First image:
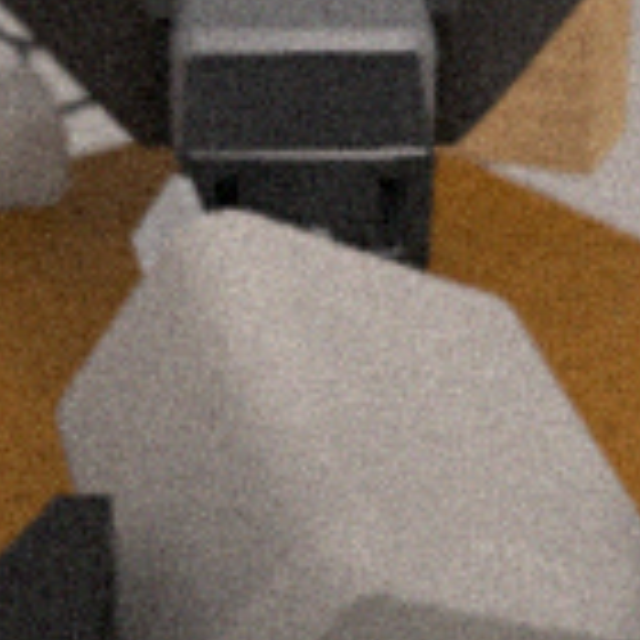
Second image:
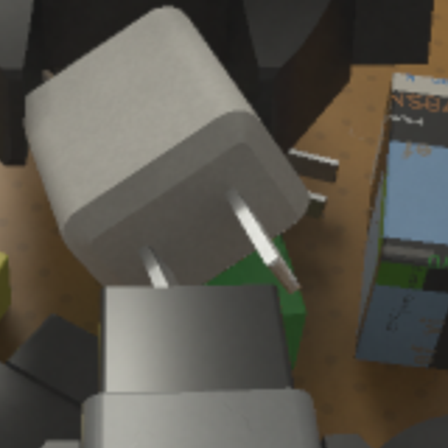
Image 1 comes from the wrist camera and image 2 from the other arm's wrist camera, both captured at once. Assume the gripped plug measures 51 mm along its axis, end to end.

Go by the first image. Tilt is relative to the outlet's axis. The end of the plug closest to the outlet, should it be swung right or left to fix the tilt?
It should be swung right.
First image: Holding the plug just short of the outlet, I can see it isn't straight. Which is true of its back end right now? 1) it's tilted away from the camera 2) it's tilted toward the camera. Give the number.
1
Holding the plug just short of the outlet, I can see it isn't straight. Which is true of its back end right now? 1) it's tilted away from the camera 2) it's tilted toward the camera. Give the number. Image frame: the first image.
1
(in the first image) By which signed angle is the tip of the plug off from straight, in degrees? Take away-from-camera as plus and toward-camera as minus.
-2°
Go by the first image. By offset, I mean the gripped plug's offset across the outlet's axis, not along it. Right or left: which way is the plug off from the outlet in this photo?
It's off to the left.
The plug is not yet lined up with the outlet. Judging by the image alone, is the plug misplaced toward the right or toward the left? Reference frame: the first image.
Toward the left
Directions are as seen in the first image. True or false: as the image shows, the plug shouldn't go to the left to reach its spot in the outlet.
True
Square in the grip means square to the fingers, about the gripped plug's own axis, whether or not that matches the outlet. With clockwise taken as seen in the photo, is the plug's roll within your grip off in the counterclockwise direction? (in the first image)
No
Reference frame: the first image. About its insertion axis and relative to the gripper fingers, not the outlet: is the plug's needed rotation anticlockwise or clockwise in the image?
anticlockwise
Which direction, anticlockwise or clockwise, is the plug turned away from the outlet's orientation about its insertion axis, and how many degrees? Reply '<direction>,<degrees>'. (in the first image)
clockwise,31
